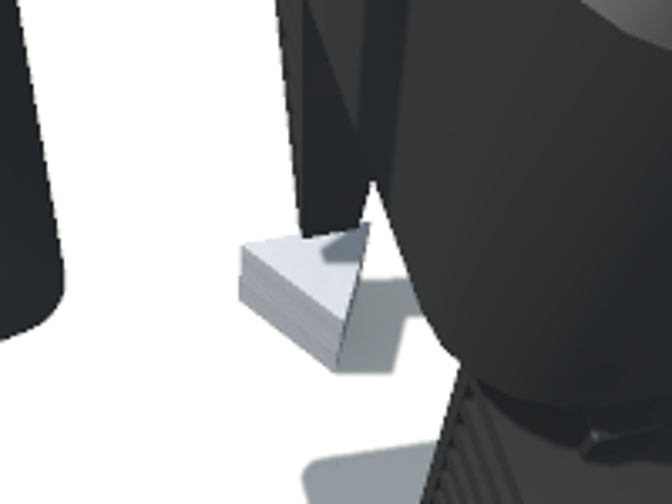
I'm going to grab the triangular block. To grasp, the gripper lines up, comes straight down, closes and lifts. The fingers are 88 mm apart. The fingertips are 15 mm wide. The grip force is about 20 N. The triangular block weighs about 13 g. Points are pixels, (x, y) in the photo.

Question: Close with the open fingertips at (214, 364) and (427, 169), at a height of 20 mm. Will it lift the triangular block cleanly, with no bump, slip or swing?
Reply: Yes
